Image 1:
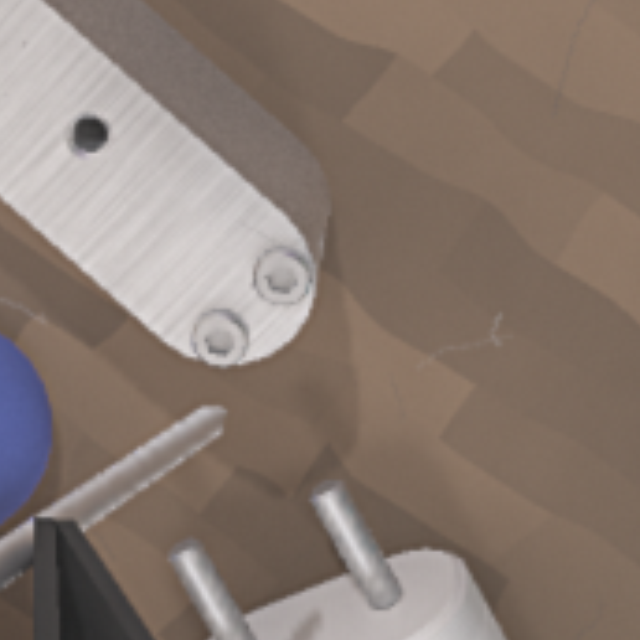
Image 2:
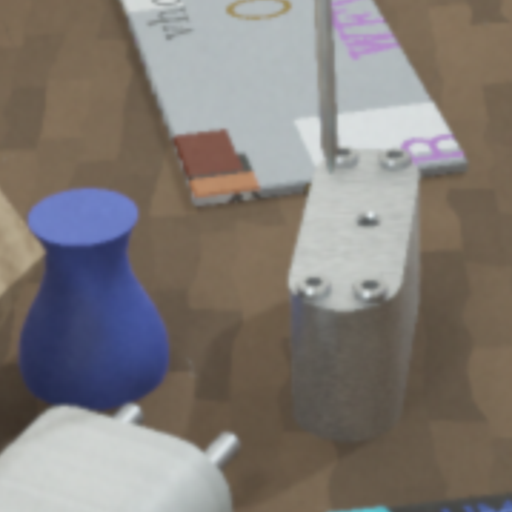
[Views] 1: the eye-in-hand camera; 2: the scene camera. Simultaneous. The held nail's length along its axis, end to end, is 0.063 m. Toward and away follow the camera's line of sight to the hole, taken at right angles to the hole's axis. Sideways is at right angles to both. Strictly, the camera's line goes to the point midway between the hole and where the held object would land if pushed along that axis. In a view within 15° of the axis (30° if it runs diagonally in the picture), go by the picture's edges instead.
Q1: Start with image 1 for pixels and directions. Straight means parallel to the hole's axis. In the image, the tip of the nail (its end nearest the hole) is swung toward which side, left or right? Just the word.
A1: right
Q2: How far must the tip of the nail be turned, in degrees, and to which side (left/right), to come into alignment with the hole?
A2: 16.8 degrees, left
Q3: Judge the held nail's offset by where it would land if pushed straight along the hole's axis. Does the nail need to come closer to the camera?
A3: Yes.
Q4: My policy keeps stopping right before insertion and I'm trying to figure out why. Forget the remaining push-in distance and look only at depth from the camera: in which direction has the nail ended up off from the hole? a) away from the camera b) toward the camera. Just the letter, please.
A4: a
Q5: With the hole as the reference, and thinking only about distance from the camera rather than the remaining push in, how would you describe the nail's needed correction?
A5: Closer to the camera
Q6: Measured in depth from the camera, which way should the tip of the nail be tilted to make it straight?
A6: Toward the camera
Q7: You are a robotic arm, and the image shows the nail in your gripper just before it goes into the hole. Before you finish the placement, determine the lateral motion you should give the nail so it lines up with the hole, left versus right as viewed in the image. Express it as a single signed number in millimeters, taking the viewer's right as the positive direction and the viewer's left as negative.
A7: -23.0 mm
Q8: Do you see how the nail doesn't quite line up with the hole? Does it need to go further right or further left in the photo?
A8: It needs to go further left.
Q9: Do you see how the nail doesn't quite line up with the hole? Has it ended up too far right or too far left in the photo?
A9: It's ended up too far right.
